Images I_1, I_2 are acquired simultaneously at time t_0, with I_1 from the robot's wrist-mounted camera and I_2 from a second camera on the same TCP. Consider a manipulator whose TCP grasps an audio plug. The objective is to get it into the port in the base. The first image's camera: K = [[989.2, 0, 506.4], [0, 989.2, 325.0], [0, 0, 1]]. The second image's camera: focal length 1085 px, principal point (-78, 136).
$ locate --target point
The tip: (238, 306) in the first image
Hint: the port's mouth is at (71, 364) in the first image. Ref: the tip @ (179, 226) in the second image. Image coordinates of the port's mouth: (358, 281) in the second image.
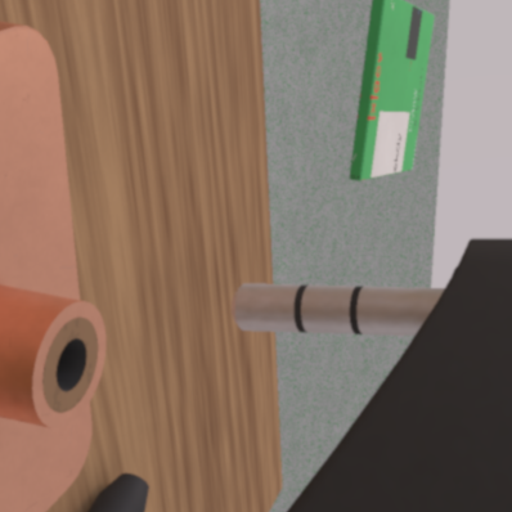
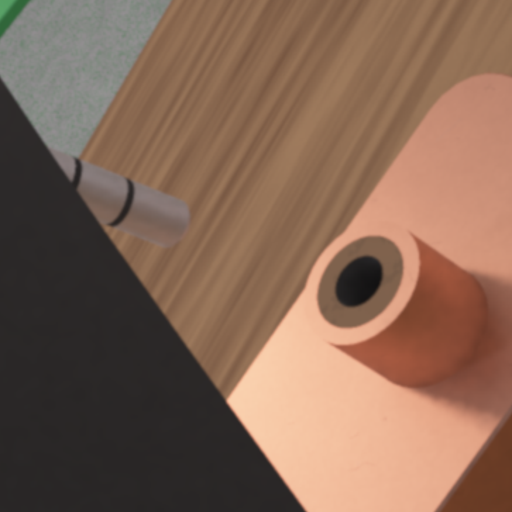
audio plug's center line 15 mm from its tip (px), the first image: (345, 309)
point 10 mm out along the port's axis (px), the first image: (144, 380)
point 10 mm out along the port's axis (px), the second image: (301, 243)
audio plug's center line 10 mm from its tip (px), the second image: (113, 200)
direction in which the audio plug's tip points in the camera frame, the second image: [0.89, 0.35, 0.28]
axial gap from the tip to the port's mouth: 17.6 mm
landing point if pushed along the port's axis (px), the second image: (277, 287)
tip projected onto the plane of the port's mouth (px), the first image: (115, 282)
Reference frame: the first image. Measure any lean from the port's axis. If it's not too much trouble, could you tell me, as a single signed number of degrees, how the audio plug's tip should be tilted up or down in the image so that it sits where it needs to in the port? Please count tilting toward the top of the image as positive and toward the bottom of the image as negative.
+9°
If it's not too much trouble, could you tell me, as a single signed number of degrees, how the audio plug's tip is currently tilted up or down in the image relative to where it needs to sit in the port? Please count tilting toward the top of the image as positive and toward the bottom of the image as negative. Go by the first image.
-9°
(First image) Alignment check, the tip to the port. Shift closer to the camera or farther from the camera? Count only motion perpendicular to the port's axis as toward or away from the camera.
closer
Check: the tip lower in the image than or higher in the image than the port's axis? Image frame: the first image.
higher
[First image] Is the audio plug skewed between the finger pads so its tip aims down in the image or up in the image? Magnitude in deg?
1° down
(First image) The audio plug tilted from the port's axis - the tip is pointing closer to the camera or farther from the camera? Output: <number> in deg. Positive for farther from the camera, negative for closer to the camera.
4
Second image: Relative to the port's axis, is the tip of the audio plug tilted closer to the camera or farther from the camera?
closer
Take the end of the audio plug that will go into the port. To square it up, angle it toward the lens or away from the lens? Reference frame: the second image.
Away from the lens
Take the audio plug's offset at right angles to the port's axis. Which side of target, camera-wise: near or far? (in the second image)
Far.
